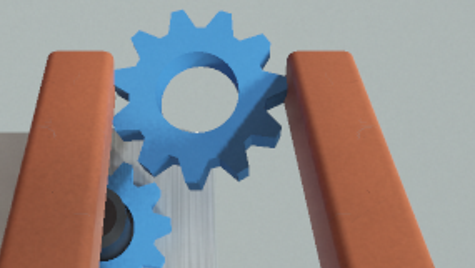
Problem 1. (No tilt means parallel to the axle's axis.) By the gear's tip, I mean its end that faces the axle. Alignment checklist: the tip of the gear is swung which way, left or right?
right
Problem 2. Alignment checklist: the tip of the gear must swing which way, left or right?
left
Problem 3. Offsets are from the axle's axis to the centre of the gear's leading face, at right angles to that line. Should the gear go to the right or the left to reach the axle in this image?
The left
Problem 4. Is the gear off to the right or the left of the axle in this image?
The right
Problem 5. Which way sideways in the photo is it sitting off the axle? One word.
right
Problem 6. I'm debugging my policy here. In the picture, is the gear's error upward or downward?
Upward
